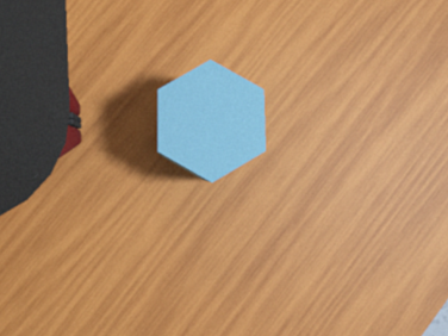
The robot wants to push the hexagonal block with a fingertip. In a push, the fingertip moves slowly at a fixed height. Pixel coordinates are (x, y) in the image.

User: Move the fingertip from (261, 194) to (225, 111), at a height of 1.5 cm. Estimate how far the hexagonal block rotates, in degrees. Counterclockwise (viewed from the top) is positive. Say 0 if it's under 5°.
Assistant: 55
